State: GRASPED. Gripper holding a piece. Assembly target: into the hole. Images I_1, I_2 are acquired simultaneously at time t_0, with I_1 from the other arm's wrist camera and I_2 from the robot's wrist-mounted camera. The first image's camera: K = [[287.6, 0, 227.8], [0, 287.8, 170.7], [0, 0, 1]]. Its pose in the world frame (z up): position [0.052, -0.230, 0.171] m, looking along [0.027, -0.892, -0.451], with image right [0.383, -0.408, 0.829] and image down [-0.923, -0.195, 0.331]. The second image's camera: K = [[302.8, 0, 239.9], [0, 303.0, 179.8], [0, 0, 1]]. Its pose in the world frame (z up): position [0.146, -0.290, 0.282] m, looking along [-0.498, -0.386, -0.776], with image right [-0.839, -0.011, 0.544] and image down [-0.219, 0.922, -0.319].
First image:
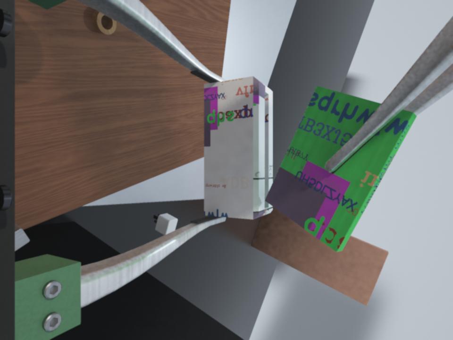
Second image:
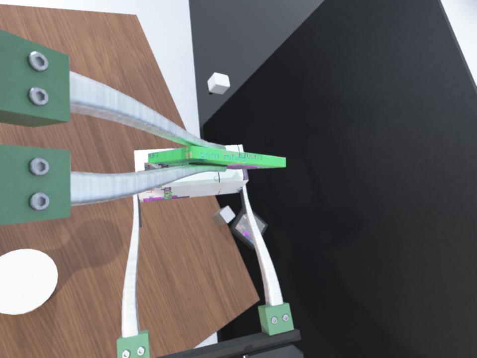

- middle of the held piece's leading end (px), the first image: (292, 146)
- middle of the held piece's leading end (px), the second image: (196, 162)
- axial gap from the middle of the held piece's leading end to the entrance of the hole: 15.5 mm

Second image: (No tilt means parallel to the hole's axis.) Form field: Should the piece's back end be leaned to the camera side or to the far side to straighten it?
The back end should be leaned 10° to the far side.
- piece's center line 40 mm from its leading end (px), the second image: (240, 158)

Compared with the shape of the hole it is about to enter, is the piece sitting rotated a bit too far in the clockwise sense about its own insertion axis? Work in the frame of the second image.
Yes
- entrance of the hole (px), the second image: (194, 163)
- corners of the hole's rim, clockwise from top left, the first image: (264, 91), (268, 94), (268, 207), (264, 208)
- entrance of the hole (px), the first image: (266, 150)
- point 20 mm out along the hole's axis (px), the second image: (197, 150)
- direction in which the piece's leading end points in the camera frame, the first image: [-0.60, -0.42, 0.68]
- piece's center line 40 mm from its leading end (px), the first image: (365, 182)
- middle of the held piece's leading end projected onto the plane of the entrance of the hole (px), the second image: (193, 171)
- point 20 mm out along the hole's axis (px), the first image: (303, 149)
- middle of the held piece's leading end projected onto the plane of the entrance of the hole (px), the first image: (263, 148)

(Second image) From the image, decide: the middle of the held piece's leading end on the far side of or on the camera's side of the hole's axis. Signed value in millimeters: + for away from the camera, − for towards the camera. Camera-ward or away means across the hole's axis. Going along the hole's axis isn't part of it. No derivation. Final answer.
-5.7

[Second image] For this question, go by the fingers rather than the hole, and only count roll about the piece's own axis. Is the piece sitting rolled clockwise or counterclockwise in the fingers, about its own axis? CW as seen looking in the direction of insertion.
clockwise

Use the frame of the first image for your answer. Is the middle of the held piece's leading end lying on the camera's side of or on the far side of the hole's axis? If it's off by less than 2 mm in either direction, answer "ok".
camera's side

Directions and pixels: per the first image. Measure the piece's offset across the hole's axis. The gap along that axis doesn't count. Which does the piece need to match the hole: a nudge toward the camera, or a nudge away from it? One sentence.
It needs a nudge away from the camera.
